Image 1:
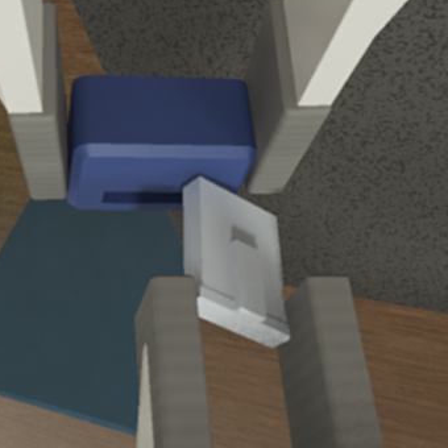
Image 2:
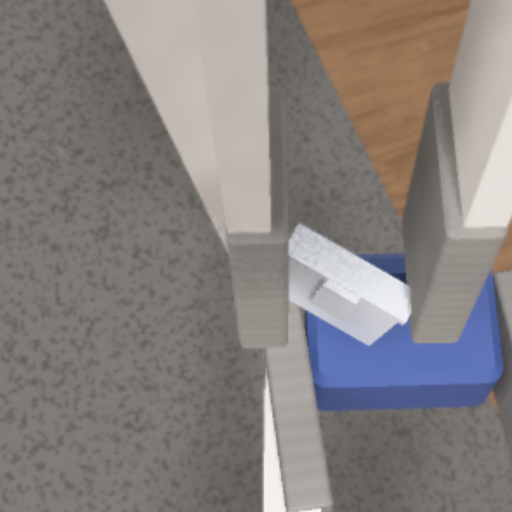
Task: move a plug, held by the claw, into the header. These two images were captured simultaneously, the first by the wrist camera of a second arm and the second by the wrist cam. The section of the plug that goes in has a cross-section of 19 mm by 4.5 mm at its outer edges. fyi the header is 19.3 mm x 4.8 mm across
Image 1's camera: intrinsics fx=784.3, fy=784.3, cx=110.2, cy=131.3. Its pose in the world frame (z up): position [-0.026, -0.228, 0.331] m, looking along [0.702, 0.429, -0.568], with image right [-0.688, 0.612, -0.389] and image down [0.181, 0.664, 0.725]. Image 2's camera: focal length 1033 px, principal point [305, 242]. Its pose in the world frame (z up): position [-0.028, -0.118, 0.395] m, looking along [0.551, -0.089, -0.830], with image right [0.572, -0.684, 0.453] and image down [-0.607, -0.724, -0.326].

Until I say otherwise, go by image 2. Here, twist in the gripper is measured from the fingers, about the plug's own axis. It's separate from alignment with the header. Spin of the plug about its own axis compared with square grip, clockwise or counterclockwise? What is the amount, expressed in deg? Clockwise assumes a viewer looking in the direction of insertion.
Clockwise, 31°

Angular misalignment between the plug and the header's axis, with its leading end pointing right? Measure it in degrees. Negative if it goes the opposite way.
-9

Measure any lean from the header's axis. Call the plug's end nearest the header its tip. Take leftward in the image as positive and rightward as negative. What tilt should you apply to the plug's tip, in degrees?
-9°

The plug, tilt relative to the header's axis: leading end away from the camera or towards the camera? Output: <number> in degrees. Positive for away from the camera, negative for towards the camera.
8

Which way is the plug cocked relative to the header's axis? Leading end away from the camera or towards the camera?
Away

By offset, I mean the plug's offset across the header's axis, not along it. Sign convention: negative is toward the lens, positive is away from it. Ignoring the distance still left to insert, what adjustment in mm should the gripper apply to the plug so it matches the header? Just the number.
7.4

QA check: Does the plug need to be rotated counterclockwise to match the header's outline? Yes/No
Yes

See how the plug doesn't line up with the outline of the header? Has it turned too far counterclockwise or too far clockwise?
clockwise
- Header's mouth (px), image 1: [153, 197]
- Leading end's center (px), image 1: [230, 201]
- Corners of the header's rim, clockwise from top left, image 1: [104, 191], [206, 192], [200, 203], [101, 203]
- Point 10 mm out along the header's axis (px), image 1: [157, 246]
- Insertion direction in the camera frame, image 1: [-0.04, -0.85, 0.52]
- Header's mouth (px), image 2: [402, 286]
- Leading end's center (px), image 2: [325, 306]
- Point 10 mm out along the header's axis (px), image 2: [408, 263]
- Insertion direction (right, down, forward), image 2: [-0.02, 0.42, 0.91]
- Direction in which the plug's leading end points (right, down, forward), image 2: [-0.13, 0.26, 0.96]
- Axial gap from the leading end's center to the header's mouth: 2.8 mm
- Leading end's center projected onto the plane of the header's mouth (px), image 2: [325, 312]
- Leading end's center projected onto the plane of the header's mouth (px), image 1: [228, 187]

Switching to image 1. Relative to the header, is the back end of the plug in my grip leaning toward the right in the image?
No

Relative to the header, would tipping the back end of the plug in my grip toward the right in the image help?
Yes
